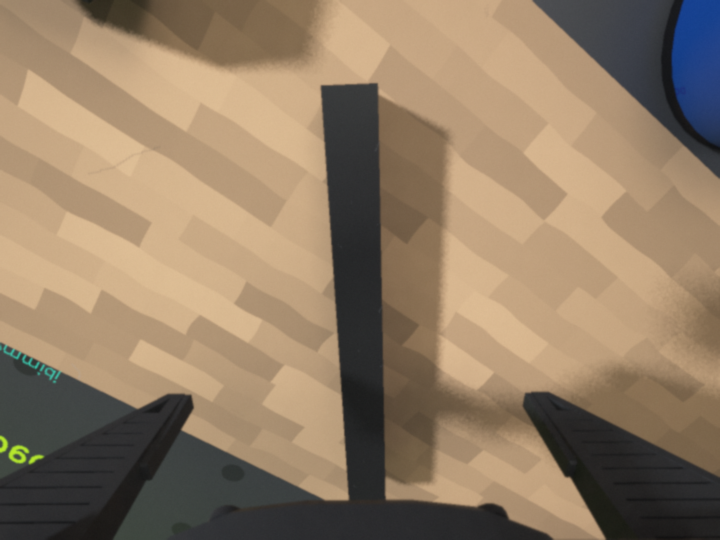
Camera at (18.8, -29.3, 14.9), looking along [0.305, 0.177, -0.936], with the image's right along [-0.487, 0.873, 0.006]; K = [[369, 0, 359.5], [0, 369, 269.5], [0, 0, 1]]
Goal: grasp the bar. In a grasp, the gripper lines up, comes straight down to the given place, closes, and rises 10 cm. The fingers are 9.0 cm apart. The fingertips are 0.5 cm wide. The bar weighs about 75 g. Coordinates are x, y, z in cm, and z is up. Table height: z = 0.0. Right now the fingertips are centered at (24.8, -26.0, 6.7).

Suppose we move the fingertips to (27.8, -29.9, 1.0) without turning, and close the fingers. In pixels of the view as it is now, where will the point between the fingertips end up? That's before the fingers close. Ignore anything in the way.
(243, 321)

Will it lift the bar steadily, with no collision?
No.

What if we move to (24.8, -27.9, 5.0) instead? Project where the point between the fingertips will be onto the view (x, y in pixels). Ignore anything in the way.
(304, 338)

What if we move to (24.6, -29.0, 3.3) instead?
(284, 293)

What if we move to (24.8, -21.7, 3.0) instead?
(454, 377)

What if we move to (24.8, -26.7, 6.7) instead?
(334, 388)

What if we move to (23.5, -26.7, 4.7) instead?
(357, 316)

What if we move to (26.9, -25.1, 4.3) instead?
(352, 406)

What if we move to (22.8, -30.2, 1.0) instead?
(287, 218)
